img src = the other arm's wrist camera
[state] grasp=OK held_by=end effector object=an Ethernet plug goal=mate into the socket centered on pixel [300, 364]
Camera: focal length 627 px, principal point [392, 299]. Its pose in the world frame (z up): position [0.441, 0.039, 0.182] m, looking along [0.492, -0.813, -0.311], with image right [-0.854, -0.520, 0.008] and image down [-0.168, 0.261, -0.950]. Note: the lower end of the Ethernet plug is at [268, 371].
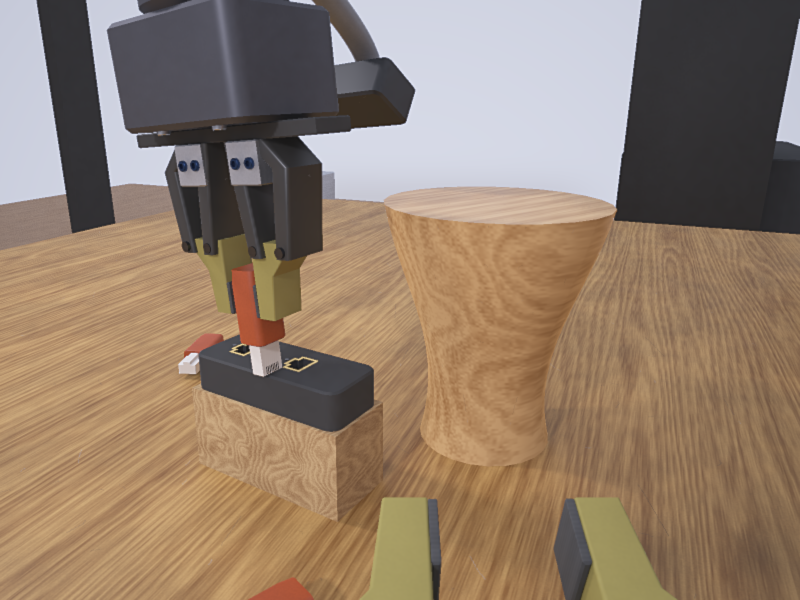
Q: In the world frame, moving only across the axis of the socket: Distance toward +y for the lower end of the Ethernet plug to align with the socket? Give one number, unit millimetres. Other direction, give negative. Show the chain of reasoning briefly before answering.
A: Move to the right ≈ 15.1 mm, along [-0.75, -0.67, 0.00]
Move away from the viewer ≈ 6.9 mm, along [0.67, -0.75, 0.00]
y: 15.1 × -0.67 + 6.9 × -0.75 = -15.3 mm
=> -15.3
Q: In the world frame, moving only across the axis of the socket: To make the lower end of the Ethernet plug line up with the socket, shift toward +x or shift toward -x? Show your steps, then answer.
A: Move to the right ≈ 15.1 mm, along [-0.75, -0.67, 0.00]
Move away from the viewer ≈ 6.9 mm, along [0.67, -0.75, 0.00]
x: 15.1 × -0.75 + 6.9 × 0.67 = -6.7 mm
=> -x
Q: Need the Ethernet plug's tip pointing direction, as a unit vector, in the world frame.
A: [-0.10, -0.01, -1.00]
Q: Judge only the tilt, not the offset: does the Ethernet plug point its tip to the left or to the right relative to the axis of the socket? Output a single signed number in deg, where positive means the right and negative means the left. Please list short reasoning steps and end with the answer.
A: Tip at [268, 371]
30 mm back along its center line: [259, 308]
If it were straight, that would be at [264, 308]
The difference has a component of 5.4 px to the left
At about 2.32 px/mm, that's 5.4 / 2.32 = 2.3 mm
Its upper end leans asin(2.3 / 30) = 4° that way, so its tip points to the right
=> 4
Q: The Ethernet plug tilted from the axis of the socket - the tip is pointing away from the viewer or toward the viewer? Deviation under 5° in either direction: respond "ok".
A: ok
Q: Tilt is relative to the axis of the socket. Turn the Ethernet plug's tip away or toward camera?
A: away
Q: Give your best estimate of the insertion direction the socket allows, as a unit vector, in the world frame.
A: [0.00, 0.00, -1.00]
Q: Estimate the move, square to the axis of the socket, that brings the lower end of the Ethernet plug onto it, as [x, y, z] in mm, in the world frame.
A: [-6.7, -15.2, 0.0]
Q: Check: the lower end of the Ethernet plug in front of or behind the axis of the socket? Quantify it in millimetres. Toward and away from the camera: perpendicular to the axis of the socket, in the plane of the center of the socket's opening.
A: 6.9 mm in front
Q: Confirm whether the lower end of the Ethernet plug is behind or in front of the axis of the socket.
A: in front
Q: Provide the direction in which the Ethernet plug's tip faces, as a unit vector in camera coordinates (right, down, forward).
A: [0.08, 0.96, 0.27]
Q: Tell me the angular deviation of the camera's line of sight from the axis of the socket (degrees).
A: 66
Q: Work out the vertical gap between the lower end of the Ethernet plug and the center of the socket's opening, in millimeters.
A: 0.6
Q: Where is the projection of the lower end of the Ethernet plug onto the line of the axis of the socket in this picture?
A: [300, 362]
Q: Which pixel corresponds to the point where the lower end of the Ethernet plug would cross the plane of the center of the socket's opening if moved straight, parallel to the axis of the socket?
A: [268, 372]
